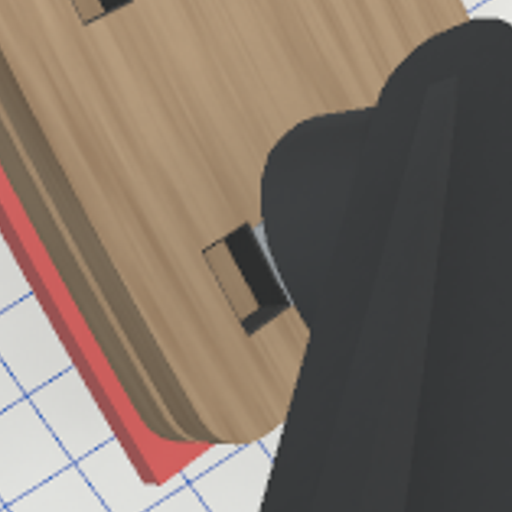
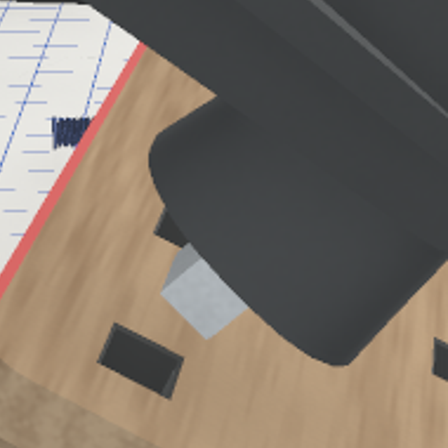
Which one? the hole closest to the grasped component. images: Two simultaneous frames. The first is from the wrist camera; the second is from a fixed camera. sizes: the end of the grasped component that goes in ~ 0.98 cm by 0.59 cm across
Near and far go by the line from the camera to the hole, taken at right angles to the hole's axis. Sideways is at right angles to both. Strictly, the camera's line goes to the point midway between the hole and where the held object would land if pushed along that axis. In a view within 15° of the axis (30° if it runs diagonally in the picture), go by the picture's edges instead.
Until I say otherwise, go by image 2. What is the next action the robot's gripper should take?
Tilt the grasped component's rear end 20 deg to the left, pivoting on its tip. Shift the grasped component 1 mm to the left and 1 mm toward the viewer. Then push it straight in.
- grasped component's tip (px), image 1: (284, 256)
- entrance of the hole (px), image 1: (247, 278)
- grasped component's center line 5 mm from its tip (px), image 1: (321, 245)
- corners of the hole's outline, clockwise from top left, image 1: (205, 252), (246, 225), (288, 303), (248, 332)
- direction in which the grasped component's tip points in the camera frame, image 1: [-0.82, 0.31, 0.48]
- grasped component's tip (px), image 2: (189, 297)
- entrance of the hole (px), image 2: (141, 359)
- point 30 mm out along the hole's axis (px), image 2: (293, 74)
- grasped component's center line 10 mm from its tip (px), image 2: (272, 229)
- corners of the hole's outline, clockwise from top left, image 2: (117, 324), (180, 357), (166, 396), (101, 362)
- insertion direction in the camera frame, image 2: [-0.36, 0.86, 0.36]
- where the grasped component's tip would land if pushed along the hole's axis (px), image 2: (155, 360)
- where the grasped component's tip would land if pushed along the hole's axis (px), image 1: (249, 262)
